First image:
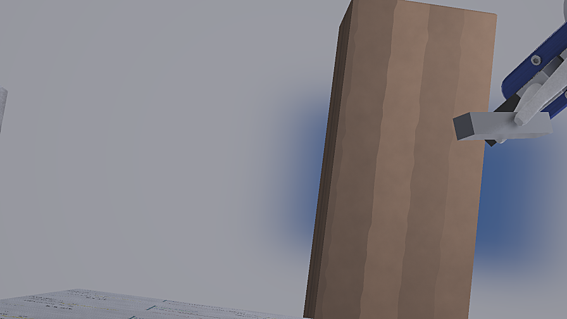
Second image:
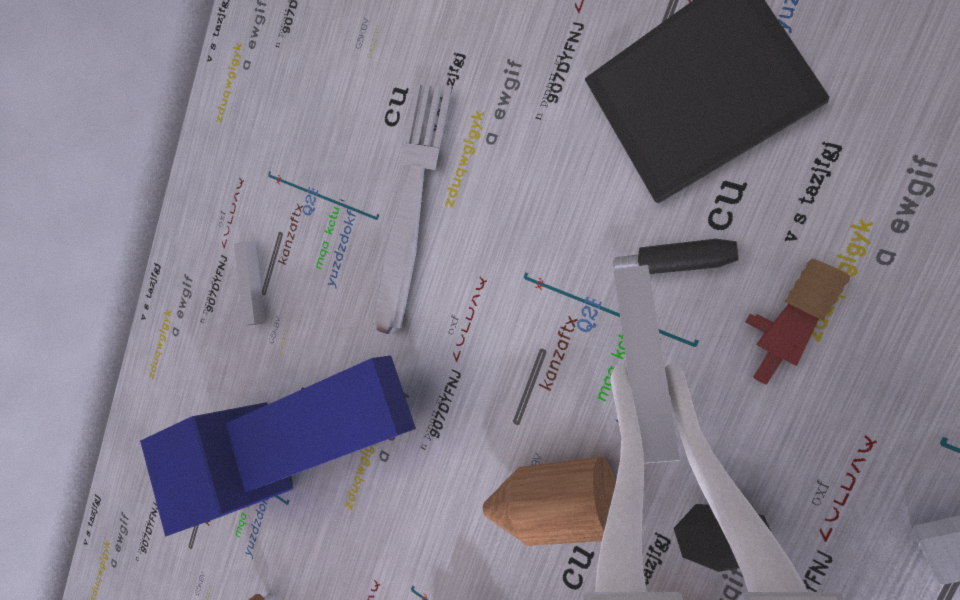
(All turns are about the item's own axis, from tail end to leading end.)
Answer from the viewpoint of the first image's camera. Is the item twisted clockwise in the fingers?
Yes

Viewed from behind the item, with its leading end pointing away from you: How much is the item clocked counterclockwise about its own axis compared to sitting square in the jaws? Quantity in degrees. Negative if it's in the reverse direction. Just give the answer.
17

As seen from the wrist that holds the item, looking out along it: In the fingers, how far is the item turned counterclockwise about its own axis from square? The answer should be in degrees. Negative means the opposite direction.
17
